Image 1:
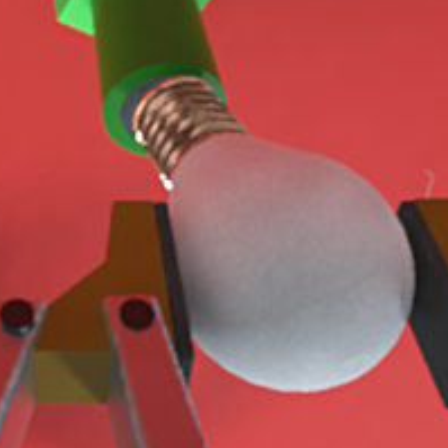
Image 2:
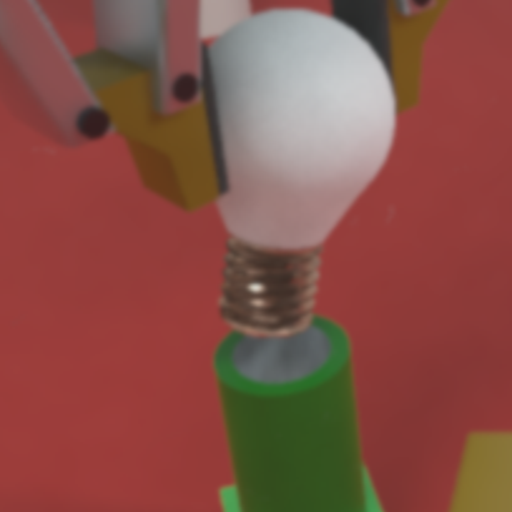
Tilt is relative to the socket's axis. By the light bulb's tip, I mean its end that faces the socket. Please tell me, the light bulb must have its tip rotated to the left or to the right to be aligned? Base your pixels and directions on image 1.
To the right.

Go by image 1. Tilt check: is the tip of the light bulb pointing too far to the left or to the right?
left

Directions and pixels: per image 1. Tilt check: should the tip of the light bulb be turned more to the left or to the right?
right

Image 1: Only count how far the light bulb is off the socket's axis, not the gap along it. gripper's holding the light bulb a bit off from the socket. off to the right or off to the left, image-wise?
to the right

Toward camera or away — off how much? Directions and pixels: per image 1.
4.3 mm toward the camera.

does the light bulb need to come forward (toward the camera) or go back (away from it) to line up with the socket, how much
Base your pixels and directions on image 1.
back, 4.3 mm
